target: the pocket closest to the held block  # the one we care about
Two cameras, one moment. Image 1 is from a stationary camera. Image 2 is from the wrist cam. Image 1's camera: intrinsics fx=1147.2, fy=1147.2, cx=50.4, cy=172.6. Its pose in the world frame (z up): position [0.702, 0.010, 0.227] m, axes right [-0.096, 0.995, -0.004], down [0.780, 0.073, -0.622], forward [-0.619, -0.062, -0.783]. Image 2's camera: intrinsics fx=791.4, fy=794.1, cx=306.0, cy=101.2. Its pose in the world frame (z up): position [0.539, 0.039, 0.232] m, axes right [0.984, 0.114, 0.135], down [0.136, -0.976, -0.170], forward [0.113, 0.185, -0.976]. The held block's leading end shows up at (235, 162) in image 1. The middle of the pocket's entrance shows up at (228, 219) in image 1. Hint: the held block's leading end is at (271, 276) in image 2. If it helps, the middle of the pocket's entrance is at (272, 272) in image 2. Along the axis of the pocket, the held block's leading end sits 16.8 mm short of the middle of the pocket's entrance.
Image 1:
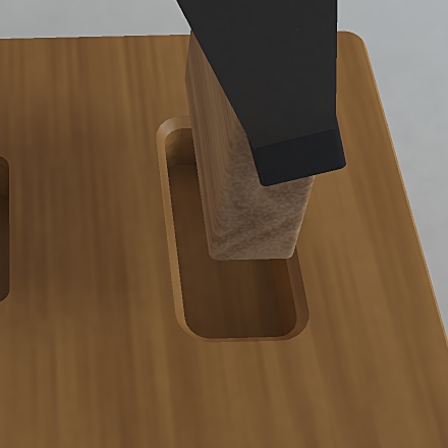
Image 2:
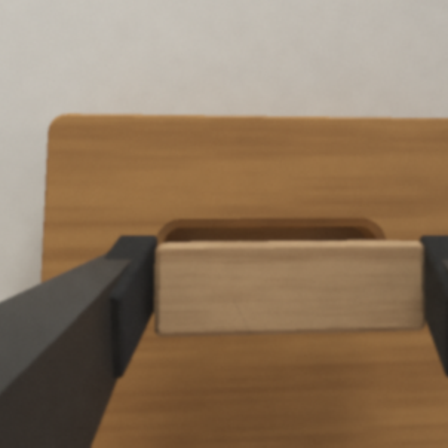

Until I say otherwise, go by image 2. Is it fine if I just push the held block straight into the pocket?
Yes. It's lined up and straight, so guide it straight in.
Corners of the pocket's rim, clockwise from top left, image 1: (163, 122), (262, 120), (302, 331), (188, 334)
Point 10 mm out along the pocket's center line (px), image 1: (233, 190)
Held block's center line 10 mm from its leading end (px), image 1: (241, 129)
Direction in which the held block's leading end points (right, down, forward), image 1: [0.00, 0.62, 0.78]
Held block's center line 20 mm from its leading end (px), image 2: (280, 281)
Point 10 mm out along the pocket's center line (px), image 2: (276, 273)
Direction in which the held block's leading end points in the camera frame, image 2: [-0.13, 0.17, 0.98]
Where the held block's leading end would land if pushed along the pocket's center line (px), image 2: (265, 273)
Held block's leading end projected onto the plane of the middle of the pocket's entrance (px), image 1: (225, 213)
